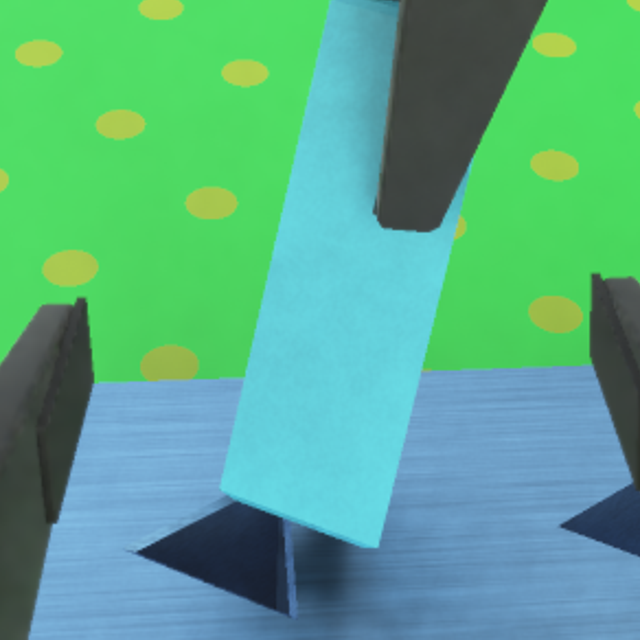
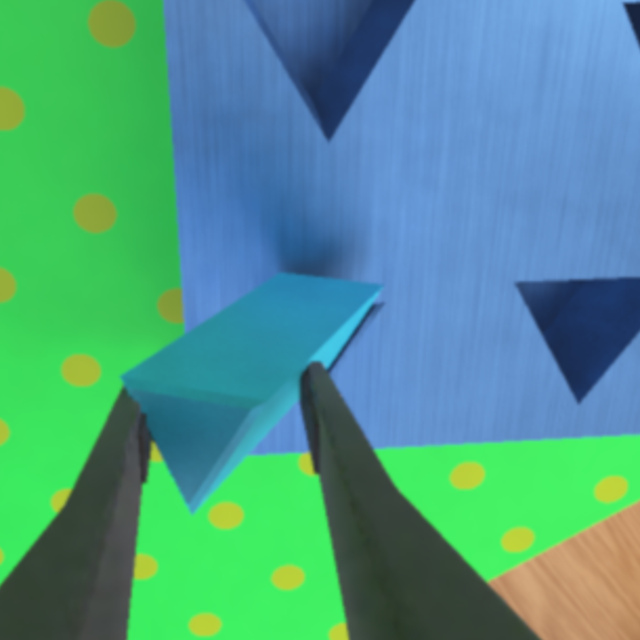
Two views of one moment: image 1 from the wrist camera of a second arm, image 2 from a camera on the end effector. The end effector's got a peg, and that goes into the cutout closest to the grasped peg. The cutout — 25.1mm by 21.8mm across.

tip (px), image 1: (314, 510)
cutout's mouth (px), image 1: (235, 542)
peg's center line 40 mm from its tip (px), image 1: (376, 248)
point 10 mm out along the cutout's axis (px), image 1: (235, 496)
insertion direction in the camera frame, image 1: [-0.08, 0.80, 0.59]
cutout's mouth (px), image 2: (325, 335)
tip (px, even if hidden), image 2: (331, 307)
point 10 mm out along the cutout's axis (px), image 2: (330, 357)
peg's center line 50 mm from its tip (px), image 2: (248, 381)
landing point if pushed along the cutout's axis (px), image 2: (327, 293)
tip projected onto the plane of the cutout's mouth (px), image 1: (313, 541)

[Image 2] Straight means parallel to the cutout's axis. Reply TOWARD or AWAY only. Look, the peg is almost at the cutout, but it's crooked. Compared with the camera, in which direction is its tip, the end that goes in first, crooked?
AWAY

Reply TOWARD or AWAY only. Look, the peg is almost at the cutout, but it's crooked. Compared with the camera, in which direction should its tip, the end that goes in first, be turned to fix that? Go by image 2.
TOWARD

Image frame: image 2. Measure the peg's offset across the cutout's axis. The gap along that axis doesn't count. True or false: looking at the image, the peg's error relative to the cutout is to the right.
True

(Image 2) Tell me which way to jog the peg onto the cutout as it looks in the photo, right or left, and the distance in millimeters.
Left, 3 millimeters

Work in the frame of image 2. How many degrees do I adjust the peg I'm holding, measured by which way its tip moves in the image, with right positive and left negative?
-20.7°

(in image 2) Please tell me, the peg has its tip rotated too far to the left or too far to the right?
Too far to the right.

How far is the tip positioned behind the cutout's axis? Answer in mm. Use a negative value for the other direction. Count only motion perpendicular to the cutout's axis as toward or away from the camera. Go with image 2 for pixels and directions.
-11

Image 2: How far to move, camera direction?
11 mm away from the camera.
